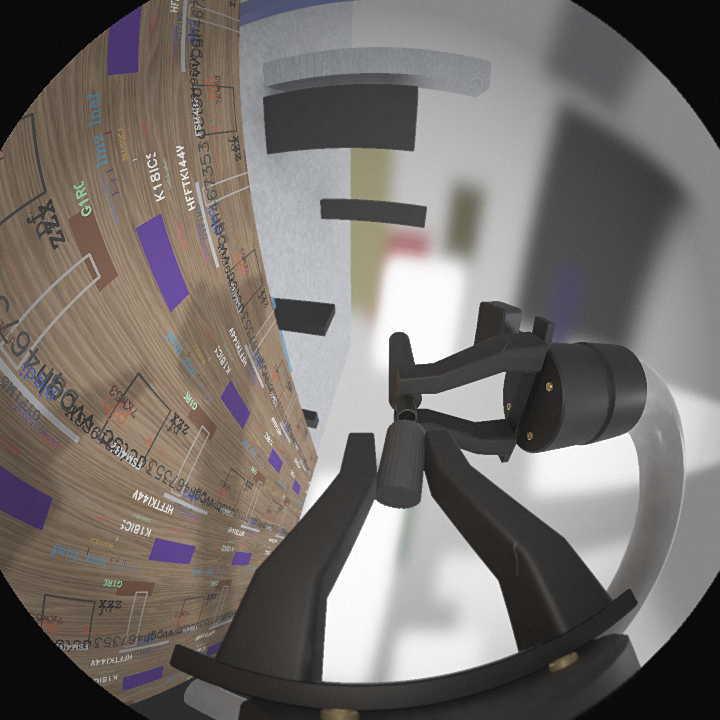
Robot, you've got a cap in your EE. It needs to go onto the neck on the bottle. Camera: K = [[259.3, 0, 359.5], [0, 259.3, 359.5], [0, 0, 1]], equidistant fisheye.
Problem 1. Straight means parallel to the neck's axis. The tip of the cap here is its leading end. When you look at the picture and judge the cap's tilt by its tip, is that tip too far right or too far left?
The tip is too far right.

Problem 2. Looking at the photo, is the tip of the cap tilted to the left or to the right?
To the right.

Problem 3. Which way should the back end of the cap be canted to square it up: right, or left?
It should be canted right.

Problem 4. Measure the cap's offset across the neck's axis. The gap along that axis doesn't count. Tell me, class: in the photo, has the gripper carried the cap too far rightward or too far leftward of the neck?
It has carried it too far leftward.

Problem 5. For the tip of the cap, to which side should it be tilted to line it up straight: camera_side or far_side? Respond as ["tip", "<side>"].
["tip", "far_side"]

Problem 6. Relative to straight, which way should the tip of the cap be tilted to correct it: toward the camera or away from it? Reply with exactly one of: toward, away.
away

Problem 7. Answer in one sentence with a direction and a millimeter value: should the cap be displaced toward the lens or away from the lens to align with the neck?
It should be displaced 10 mm away from the lens.

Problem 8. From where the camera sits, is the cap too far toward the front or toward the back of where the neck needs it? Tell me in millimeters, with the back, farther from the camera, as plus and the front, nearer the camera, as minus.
-10 mm

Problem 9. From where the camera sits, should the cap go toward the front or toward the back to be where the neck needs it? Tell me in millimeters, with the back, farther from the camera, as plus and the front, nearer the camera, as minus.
+10 mm
